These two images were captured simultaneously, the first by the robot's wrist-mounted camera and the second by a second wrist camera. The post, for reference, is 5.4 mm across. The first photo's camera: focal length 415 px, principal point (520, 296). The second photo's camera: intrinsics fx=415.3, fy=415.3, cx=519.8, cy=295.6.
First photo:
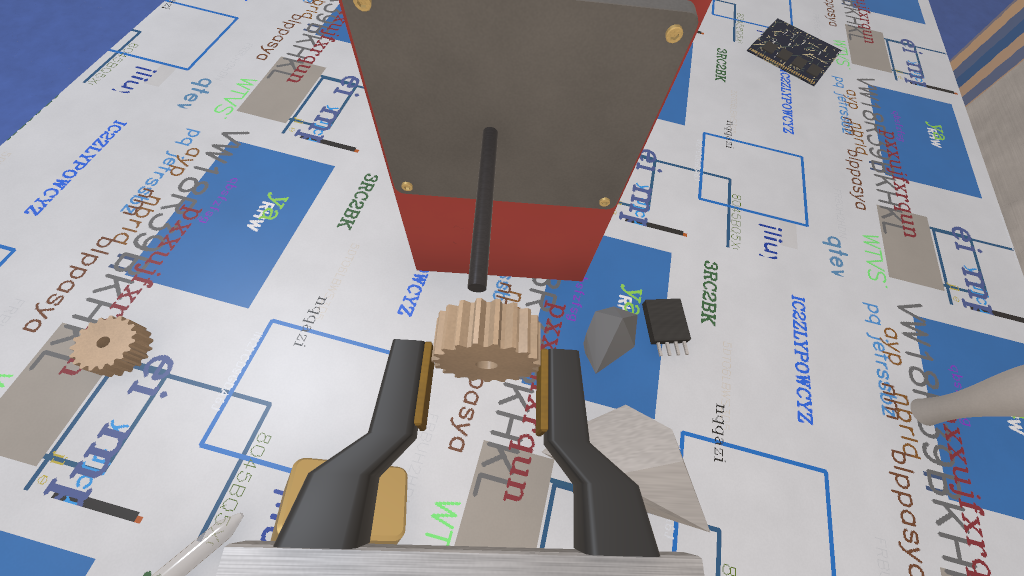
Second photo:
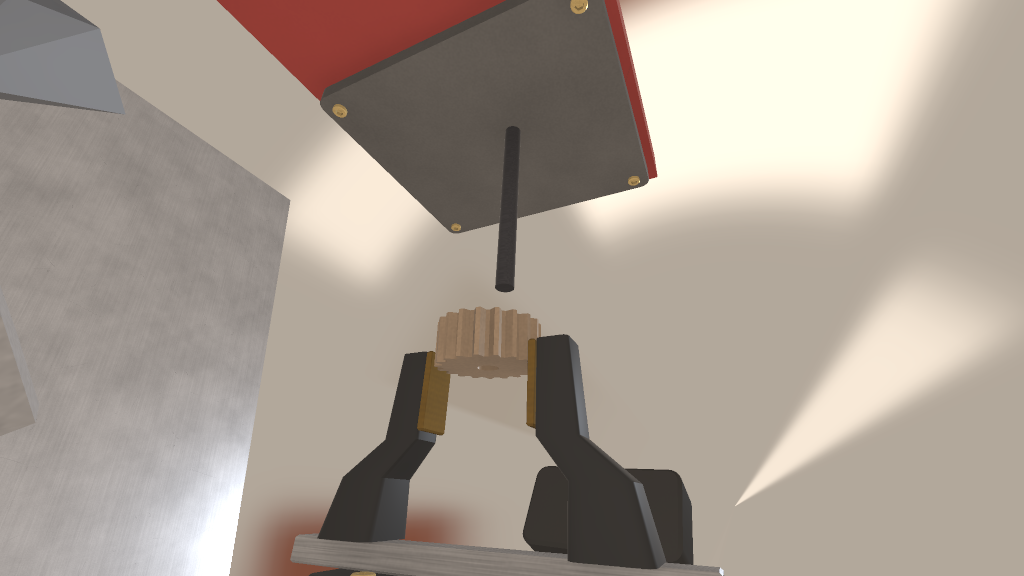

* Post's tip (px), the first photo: (477, 288)
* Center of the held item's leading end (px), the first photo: (489, 323)
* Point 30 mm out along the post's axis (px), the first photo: (467, 394)
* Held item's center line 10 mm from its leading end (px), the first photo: (486, 358)
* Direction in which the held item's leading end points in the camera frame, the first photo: [0.02, -0.87, 0.50]
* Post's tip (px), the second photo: (504, 288)
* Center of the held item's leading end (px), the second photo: (489, 325)
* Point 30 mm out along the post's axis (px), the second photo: (498, 395)
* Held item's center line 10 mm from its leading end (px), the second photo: (488, 360)
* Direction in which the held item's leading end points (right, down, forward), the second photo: [0.01, -0.92, 0.38]
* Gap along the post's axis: 11 mm
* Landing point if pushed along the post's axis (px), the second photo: (492, 290)
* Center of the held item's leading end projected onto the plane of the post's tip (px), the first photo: (491, 288)
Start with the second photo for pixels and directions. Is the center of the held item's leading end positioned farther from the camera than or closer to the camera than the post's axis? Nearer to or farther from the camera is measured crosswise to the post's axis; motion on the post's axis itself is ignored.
Farther
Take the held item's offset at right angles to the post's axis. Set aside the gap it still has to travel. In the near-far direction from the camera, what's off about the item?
It's too far from the camera.
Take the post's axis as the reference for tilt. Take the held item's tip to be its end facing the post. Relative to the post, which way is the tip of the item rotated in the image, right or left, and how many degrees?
Left, 2 degrees
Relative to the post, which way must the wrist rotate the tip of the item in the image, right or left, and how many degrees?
Right, 2 degrees
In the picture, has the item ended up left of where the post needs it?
Yes
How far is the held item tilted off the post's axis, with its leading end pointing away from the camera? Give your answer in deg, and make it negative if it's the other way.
-3
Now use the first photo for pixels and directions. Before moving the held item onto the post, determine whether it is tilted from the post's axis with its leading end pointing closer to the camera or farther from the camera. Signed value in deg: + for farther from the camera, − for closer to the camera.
4
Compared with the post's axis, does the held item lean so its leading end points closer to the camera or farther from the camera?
Farther
